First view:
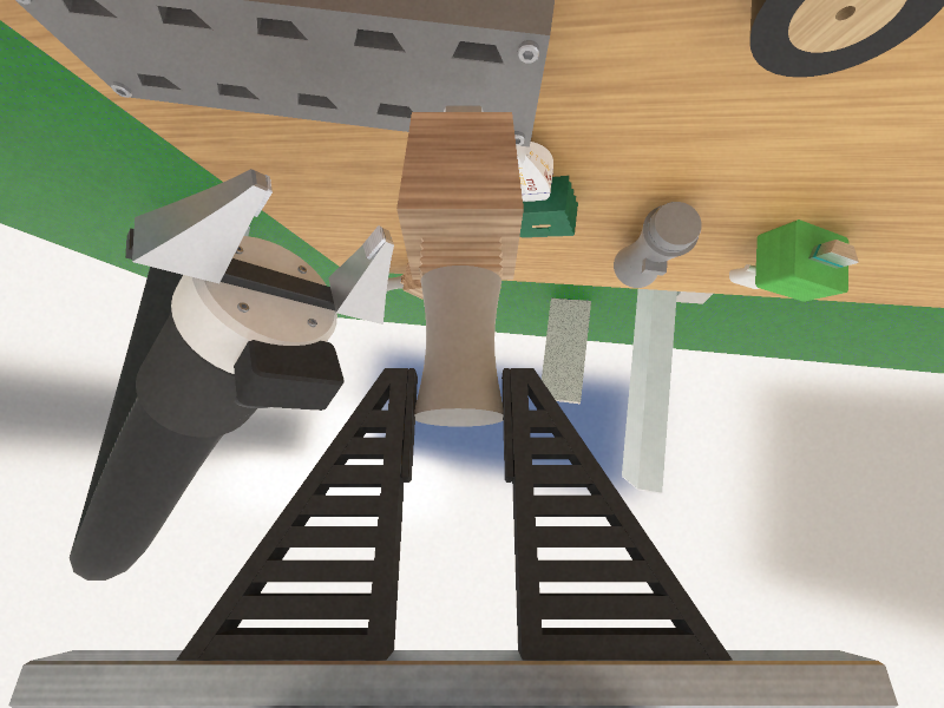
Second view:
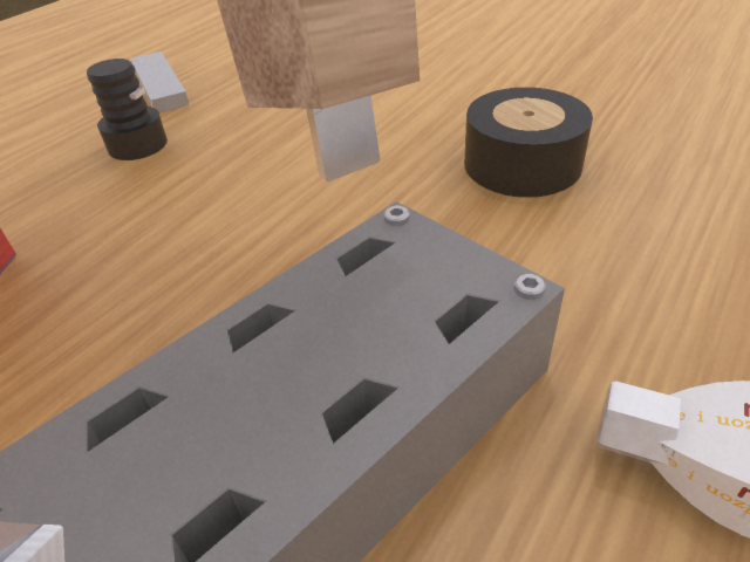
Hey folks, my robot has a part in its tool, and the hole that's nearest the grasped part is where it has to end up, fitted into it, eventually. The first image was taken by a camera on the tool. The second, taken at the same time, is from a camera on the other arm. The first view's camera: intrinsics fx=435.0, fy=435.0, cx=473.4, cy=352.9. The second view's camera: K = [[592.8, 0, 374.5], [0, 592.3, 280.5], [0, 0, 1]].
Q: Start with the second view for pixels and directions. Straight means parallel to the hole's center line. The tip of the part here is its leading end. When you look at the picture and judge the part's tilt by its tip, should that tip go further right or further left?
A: The tip should go further left.
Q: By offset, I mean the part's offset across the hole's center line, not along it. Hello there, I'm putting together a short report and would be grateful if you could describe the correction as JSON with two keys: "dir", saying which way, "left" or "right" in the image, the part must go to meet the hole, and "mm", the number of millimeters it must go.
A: {"dir": "right", "mm": 1.7}
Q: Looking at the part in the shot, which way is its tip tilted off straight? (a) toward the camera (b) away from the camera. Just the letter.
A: a
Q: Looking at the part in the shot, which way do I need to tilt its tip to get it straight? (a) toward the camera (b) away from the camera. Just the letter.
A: b
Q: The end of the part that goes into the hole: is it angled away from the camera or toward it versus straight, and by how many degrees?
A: Toward the camera, 17°
